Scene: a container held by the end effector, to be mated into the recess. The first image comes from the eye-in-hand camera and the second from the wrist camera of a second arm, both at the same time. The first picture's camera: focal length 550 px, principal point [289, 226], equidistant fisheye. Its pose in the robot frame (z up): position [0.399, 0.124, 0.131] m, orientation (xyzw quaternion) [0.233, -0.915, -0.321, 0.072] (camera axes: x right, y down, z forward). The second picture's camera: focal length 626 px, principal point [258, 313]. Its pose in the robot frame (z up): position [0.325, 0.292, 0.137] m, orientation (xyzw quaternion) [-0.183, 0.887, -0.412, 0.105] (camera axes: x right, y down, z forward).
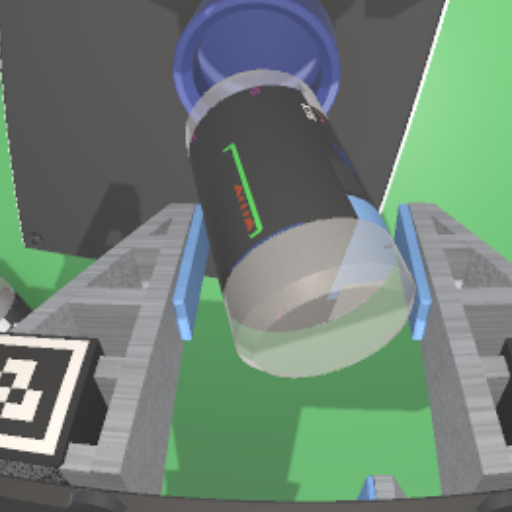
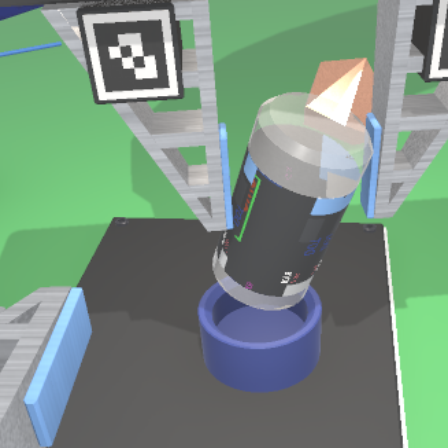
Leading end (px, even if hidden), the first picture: [251, 122]
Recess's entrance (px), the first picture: [255, 75]
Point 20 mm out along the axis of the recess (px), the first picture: [248, 118]
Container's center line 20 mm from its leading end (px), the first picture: [278, 193]
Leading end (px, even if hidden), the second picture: [258, 277]
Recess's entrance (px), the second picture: [259, 305]
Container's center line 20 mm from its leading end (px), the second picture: [280, 221]
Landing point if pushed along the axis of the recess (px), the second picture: [260, 315]
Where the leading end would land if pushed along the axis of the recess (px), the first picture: [256, 94]
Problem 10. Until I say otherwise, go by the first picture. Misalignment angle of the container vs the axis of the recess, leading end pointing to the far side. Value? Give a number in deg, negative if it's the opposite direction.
-6.8
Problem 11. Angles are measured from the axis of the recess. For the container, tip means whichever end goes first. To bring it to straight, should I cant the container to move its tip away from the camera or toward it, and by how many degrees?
Tip away from the camera, 6.8°
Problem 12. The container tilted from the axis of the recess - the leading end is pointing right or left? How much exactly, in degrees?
18.4 deg left
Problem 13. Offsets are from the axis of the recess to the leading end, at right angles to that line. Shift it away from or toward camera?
Toward
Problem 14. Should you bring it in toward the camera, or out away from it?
In toward the camera
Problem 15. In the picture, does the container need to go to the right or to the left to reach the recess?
It needs to go to the left.
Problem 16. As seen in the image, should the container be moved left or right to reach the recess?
Left
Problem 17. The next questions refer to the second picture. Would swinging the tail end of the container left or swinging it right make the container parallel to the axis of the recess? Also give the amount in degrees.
17.3 deg left
